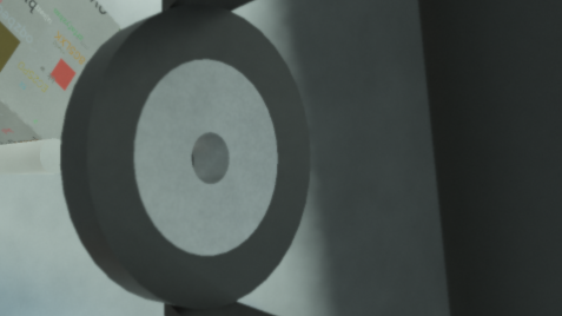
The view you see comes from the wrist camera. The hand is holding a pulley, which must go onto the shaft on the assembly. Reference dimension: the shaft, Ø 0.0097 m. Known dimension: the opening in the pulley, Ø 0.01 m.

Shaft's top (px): (54, 156)
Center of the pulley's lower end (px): (175, 161)
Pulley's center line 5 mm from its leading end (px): (194, 159)
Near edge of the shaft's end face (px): (39, 156)
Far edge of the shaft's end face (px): (69, 155)
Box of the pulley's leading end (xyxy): [57, 18, 272, 302]
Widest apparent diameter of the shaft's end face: 35 px
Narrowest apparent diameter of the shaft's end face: 29 px
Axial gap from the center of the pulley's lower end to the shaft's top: 46 mm
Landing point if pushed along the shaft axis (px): (53, 166)
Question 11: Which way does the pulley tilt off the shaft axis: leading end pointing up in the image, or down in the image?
Down
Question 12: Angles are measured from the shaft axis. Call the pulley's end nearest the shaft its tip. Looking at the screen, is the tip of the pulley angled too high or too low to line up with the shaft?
Too low
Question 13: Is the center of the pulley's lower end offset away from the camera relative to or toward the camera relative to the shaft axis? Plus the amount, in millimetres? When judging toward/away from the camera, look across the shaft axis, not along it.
1 mm toward
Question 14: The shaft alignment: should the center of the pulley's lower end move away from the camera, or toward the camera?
Away
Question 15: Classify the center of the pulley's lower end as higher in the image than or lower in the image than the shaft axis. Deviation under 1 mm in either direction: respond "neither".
Lower
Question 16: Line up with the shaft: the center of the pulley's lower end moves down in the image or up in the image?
Up
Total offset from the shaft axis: 3 mm
